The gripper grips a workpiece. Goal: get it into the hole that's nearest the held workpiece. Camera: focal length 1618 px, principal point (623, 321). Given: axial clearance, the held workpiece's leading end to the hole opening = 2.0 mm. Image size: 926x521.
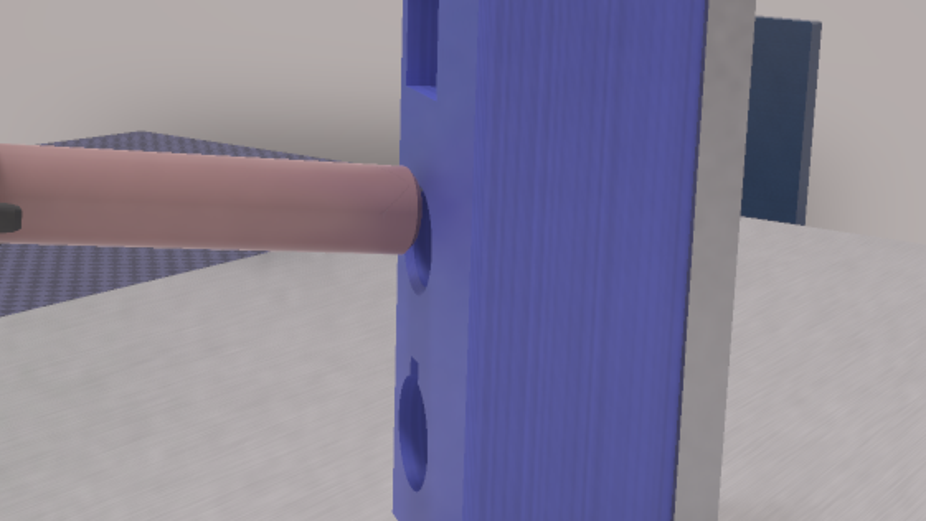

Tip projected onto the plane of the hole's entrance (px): (418, 210)
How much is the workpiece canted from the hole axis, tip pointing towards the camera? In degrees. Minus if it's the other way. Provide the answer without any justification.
-7
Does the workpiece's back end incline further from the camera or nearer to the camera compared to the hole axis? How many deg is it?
Nearer, 7°
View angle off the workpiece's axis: 69°
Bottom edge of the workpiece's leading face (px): (407, 247)
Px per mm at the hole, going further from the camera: 1.2
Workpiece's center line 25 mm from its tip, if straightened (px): (283, 212)
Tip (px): (408, 210)
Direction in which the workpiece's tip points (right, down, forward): [0.88, 0.01, 0.47]
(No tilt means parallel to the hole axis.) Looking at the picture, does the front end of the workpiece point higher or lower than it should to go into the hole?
lower
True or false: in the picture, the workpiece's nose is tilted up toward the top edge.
False
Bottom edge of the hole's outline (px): (418, 287)
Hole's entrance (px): (417, 239)
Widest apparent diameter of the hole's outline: 96 px
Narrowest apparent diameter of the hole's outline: 24 px
